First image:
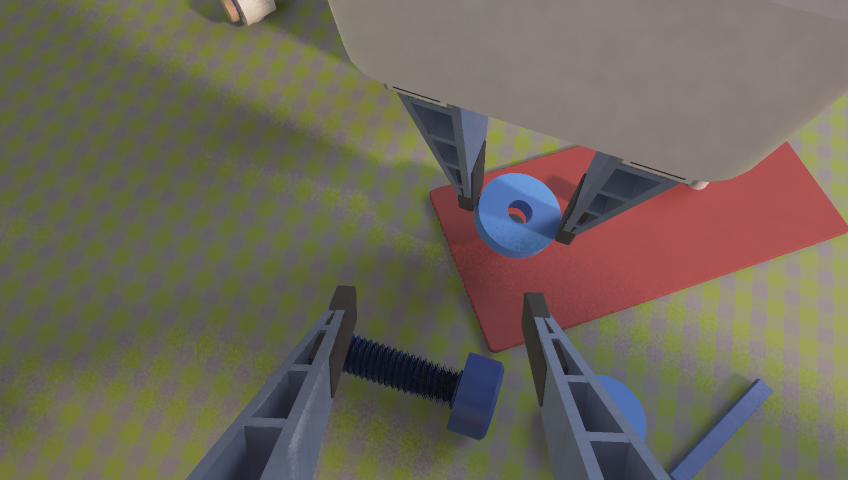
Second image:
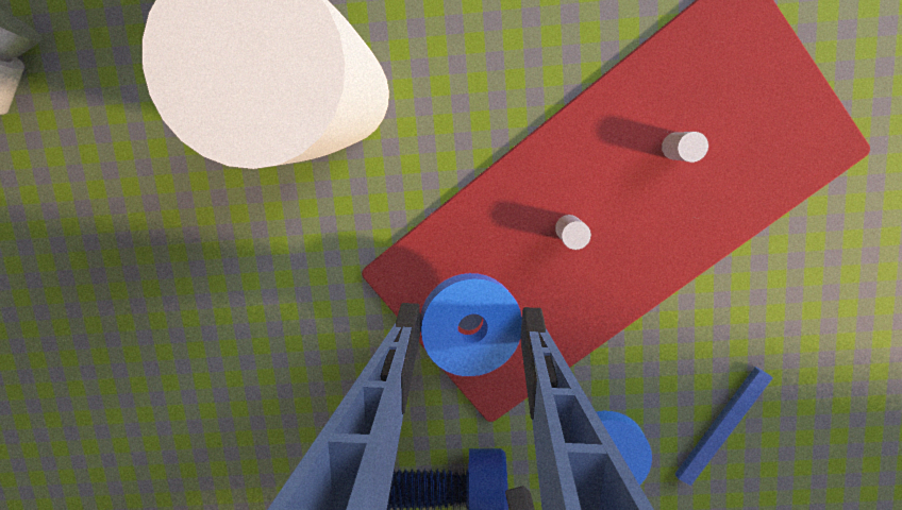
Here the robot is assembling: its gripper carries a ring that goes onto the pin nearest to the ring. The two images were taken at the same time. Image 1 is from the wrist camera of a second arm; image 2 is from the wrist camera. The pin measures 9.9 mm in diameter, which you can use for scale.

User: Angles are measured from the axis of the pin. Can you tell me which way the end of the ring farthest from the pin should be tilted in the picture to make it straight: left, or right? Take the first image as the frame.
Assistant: Left
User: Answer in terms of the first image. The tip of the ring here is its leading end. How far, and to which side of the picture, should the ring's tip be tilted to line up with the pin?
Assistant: 11° to the right
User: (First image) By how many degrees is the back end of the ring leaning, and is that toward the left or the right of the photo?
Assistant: 11°, toward the right.
